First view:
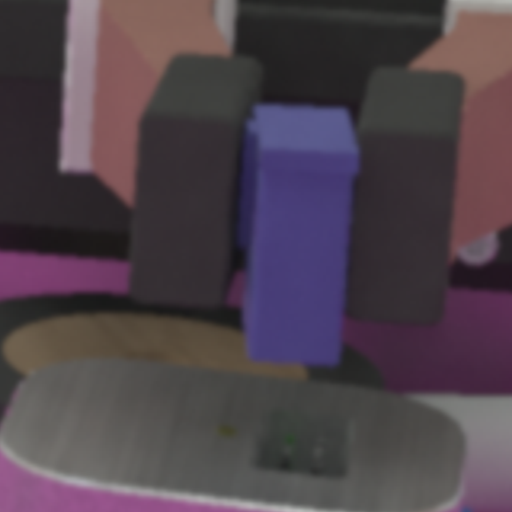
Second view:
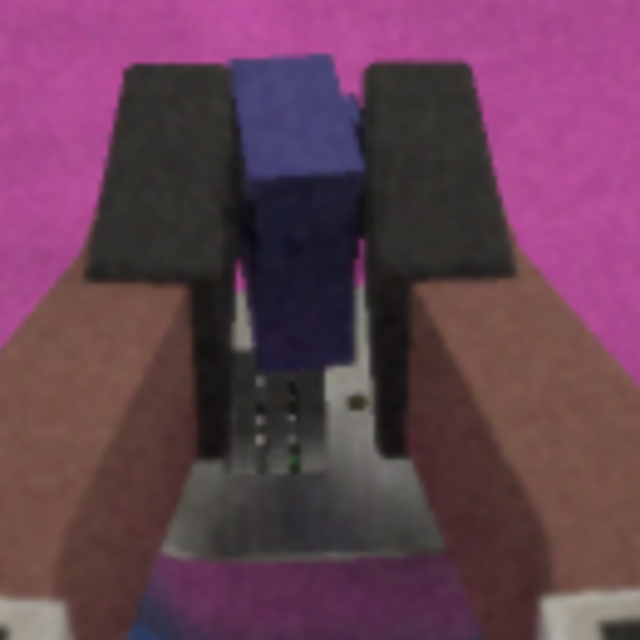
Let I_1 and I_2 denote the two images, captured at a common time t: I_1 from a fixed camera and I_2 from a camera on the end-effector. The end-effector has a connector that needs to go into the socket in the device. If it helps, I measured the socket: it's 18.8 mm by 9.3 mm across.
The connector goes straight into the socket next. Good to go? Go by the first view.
Not yet. Swing the connector's back end 2.1 degrees right and 2.2 degrees to the near side, pivoting on its bottom. Turn it 6.4 degrees clockwise, as seen from its back end. Move the connector 0.0024 m right and 0.0010 m to the far side. Then slide it straight in.

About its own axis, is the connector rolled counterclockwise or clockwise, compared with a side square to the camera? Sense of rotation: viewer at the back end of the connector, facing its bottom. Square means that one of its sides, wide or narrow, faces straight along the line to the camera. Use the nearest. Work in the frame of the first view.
Counterclockwise

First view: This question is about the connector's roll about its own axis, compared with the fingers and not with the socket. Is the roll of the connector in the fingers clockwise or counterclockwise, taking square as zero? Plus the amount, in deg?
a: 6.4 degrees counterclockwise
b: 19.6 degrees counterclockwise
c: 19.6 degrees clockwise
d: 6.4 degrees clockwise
a
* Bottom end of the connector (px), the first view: (289, 339)
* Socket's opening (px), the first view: (303, 442)
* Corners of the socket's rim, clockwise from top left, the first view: (262, 407), (356, 418), (345, 480), (247, 467)
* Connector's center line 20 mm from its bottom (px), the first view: (304, 136)
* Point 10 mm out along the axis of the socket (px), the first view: (314, 345)
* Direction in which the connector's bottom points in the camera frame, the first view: [-0.03, 0.97, 0.26]
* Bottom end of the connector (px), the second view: (295, 308)
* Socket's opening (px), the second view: (275, 407)
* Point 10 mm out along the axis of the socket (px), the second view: (268, 322)
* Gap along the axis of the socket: 0.0106 m
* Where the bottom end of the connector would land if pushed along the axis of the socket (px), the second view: (300, 399)
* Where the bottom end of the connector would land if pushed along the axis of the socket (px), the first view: (278, 443)
